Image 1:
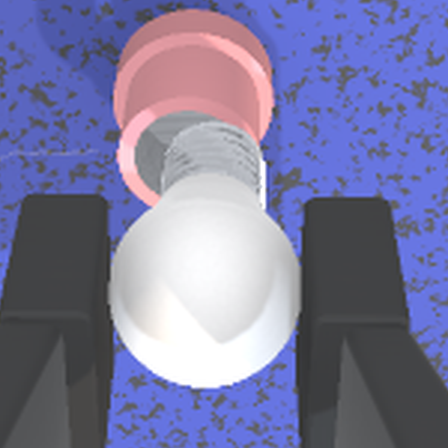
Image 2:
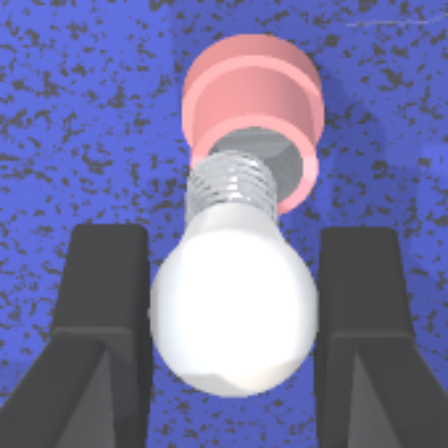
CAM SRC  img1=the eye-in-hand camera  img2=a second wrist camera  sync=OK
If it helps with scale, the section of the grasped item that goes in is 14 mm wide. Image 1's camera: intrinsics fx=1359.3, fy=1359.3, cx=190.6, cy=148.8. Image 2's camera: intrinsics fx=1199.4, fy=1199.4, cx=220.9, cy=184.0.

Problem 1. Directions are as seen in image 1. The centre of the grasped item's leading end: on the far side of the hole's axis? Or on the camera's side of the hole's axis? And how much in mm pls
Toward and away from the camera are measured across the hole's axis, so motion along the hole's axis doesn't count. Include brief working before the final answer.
Image 1: leading end at (214, 162), hole at (188, 158)
Image 2: leading end at (230, 185), hole at (254, 168)
Let g be the gap along the axis, d the offset away from image 1's camera, and s the offset to the right in image 1
s ≈ 3.6 mm
In image 1 it looks 0.3 mm out along the axis: 0.54 g + 0.84 d - 0.01 s = 0.3
In image 2 it looks 2.4 mm out along the axis: 0.56 g - 0.83 d - 0.06 s = 2.4
Solving: g = 2.7 mm, d = -1.3 mm
Answer: 1.3 mm to the camera's side

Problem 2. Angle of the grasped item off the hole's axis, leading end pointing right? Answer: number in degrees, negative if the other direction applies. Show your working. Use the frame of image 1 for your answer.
Leading end at (214, 162)
30 mm back along its center line: (204, 294)
If it were straight, that would be at (209, 299)
The difference has a component of 4.7 px left
At about 8.45 px/mm, that's 4.7 / 8.45 = 0.6 mm
Its back end leans asin(0.6 / 30) = 1° that way, so its leading end points right
Answer: 1

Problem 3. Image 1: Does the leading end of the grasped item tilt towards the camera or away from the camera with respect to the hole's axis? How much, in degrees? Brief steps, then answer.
If it were straight, the grasped item would be seen about 33° from end-on
It's seen about 31° from end-on
Its back end leans 33 - 31 = 2° towards the camera, so its leading end points away from the camera
Answer: 2° away
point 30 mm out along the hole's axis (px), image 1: (179, 292)
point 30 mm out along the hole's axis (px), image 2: (257, 292)
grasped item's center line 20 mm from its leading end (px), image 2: (232, 268)
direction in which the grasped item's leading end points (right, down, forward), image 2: [-0.01, -0.59, 0.81]
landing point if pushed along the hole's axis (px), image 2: (230, 174)
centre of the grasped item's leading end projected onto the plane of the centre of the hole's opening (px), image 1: (215, 151)

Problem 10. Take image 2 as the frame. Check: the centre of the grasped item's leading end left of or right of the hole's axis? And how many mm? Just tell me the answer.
3.7 mm left

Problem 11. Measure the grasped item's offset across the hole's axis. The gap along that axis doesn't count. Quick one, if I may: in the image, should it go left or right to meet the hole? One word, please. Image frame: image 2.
right
